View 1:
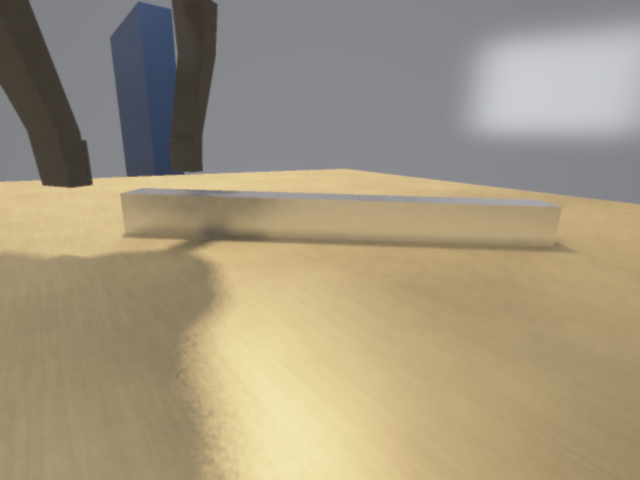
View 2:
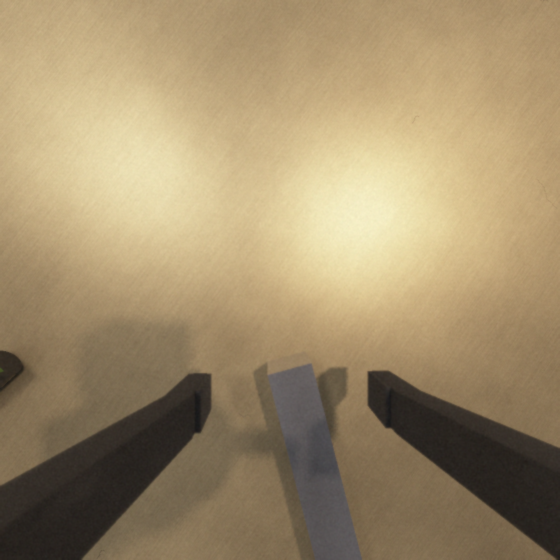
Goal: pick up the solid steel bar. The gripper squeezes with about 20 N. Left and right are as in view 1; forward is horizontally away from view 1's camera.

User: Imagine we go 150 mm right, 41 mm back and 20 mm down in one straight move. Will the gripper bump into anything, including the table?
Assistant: Yes.
